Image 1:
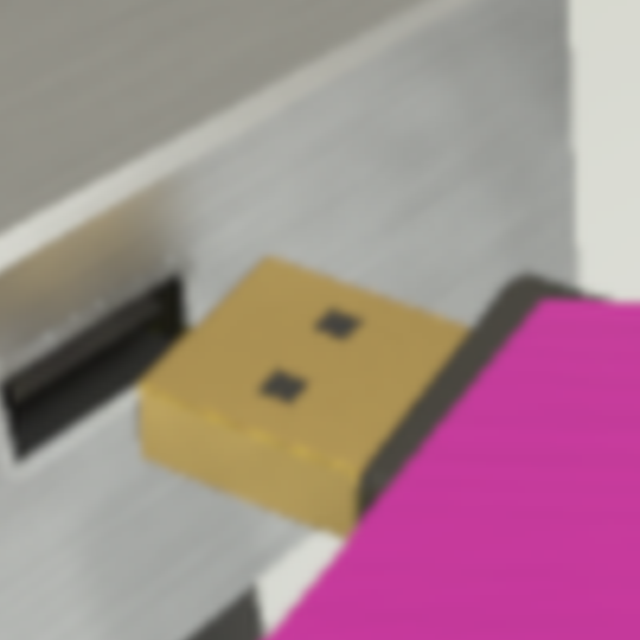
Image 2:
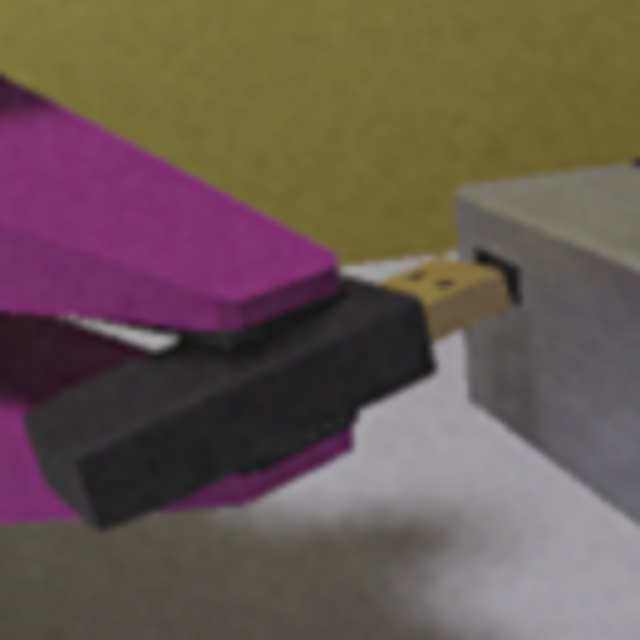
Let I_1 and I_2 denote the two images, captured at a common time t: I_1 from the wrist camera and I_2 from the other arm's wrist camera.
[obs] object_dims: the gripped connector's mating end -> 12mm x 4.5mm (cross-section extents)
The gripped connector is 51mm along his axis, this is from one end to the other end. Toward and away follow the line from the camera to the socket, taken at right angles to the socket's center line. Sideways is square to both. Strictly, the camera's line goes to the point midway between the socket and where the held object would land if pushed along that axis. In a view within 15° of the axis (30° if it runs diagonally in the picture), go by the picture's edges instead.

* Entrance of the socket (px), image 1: (99, 365)
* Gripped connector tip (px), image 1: (203, 351)
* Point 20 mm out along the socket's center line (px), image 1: (433, 517)
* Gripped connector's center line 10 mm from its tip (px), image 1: (394, 424)
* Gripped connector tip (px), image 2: (475, 280)
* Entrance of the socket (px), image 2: (497, 275)
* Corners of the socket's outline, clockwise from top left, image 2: (474, 245), (519, 266), (521, 307), (476, 283)
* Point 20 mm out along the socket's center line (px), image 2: (332, 304)
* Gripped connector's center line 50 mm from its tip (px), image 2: (69, 468)
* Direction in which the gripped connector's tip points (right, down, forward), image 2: [0.80, -0.42, 0.43]
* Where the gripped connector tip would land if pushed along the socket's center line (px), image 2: (508, 275)
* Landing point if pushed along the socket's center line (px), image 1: (141, 324)

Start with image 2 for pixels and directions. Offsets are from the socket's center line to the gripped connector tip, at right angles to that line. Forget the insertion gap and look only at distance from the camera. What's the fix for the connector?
Move it away from the camera.

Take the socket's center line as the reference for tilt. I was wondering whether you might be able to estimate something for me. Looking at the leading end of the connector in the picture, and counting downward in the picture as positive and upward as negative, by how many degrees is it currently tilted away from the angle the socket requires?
-12.1°

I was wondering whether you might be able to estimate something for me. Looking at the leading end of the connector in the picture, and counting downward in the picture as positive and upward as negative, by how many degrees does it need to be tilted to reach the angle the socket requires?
+12.1°

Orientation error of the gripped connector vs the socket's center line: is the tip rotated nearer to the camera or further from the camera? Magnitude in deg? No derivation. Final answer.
Further, 9.5 deg

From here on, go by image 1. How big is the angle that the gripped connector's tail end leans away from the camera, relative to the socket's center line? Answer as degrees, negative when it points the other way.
15.2

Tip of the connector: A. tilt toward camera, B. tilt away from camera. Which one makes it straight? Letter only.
B
